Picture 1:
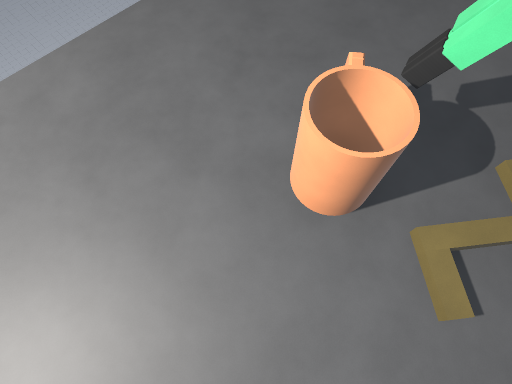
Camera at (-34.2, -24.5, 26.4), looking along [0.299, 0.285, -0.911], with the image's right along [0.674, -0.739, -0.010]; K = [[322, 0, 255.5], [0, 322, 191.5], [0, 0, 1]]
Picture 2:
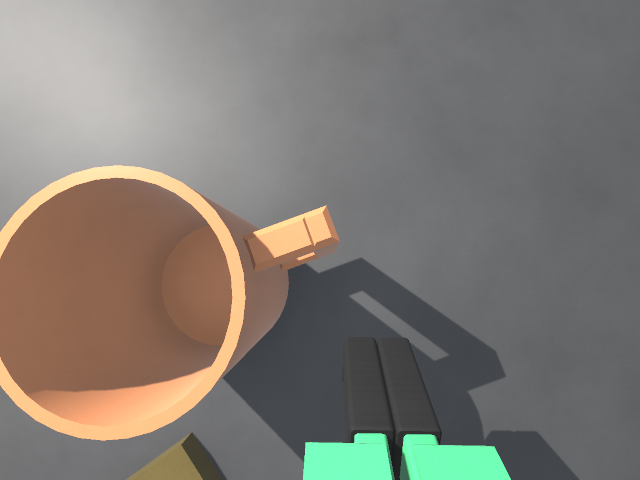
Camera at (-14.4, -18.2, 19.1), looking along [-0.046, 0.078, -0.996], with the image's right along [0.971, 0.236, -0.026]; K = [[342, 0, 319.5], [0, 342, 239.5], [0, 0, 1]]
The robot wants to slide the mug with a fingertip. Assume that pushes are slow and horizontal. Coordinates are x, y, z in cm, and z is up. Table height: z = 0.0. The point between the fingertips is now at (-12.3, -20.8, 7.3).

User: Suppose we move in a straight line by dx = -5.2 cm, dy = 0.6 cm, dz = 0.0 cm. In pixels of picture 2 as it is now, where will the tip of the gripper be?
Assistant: (230, 304)

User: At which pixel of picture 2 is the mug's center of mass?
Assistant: (206, 282)

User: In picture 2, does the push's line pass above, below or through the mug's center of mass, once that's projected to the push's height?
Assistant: Through it

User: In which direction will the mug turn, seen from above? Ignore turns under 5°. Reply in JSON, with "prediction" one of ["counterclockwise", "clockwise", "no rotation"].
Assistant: {"prediction": "no rotation"}
